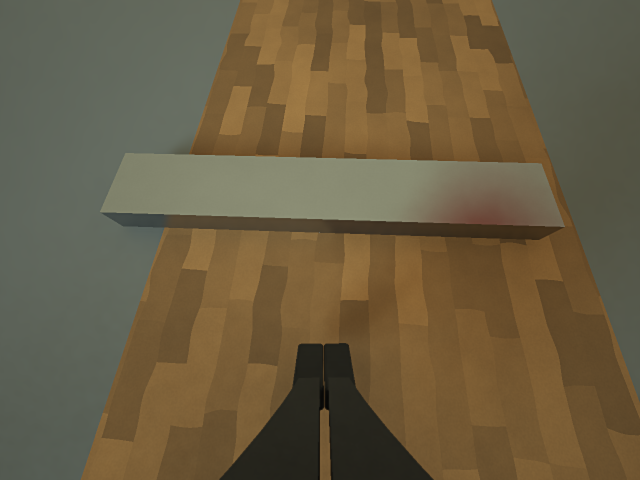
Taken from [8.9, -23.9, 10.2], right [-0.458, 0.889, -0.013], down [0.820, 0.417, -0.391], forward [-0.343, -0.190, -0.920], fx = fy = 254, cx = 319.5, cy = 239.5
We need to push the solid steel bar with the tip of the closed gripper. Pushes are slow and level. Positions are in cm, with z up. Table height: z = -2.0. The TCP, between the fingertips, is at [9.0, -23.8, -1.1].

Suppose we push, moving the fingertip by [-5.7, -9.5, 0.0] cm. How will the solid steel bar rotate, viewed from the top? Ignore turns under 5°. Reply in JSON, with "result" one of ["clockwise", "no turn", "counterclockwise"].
{"result": "clockwise"}

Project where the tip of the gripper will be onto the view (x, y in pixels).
[216, 166]

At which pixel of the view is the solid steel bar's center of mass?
[327, 195]
